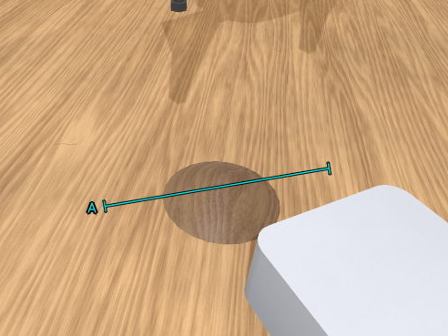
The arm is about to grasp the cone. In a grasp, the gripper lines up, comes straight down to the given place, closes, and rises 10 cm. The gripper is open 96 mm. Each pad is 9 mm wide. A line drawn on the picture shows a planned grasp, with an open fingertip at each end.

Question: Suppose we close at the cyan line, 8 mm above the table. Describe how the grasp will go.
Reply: It slips out of the fingers as they lift.
